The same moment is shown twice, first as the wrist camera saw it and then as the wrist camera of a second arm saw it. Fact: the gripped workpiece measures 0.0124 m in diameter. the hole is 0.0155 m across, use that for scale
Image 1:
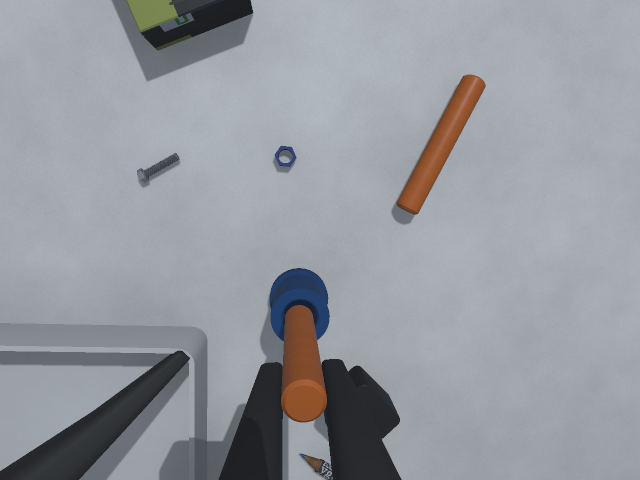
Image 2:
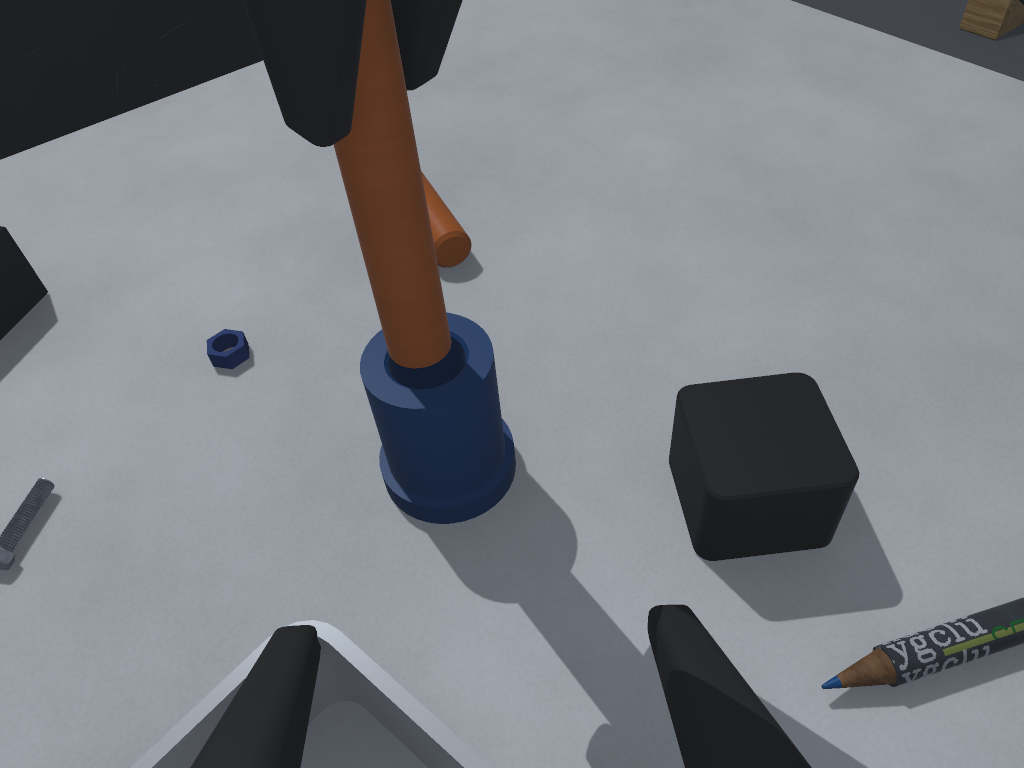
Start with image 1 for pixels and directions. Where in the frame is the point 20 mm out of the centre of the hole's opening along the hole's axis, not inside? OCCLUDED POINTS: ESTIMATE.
x=301, y=333
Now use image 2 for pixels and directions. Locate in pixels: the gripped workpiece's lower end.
x=420, y=349
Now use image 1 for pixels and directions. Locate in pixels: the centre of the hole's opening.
x=300, y=317
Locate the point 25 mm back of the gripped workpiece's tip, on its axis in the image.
x=300, y=338
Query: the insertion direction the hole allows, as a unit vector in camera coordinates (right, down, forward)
[-0.06, -0.13, 0.99]
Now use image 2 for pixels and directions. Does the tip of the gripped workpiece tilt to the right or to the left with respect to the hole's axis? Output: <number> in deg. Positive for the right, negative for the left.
0
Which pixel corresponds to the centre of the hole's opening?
x=426, y=357
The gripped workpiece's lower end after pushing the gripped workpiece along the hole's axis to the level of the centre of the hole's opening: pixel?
x=422, y=358
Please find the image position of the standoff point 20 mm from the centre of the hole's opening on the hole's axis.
x=409, y=279
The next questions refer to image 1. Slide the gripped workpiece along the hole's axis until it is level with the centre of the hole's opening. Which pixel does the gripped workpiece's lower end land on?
x=298, y=316
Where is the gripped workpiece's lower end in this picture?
x=299, y=318
